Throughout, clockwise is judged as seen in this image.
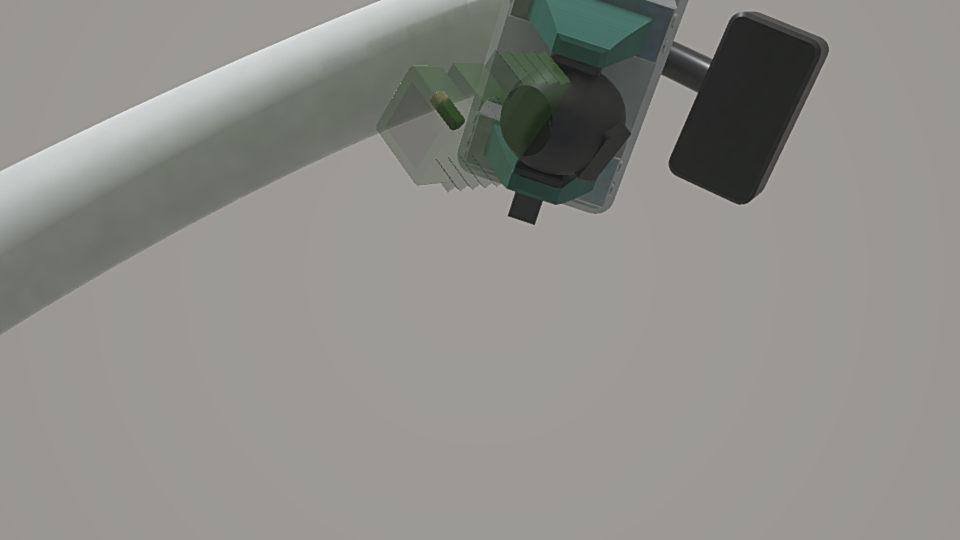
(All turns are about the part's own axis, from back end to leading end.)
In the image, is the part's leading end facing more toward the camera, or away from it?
toward
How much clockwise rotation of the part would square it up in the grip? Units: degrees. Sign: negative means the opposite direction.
-20.6
